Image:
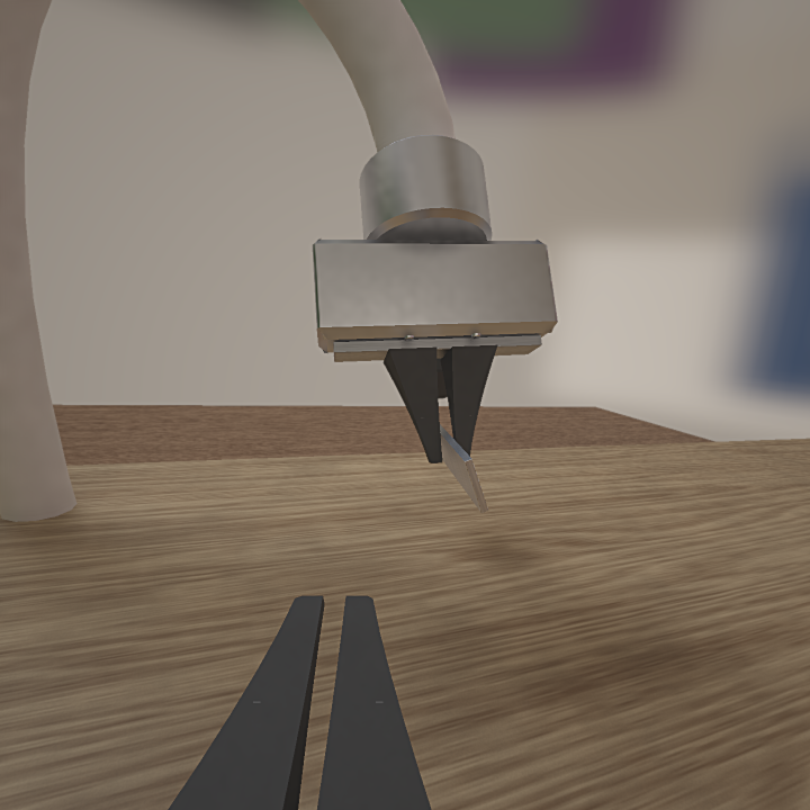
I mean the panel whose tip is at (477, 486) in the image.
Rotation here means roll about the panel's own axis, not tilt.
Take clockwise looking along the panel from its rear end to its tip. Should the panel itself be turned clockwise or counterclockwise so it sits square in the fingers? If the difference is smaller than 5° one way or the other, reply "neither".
counterclockwise
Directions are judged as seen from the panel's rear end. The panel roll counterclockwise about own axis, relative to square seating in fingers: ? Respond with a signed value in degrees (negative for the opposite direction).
-18
